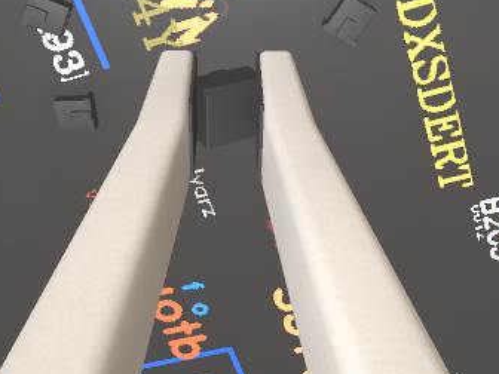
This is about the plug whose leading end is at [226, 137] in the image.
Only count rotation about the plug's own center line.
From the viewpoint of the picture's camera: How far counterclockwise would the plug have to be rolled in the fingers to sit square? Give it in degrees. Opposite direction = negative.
-29

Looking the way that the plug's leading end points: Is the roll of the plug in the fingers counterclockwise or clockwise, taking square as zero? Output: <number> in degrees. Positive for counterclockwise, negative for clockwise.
29

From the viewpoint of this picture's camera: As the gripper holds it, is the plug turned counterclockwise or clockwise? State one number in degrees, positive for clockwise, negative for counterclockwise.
-29
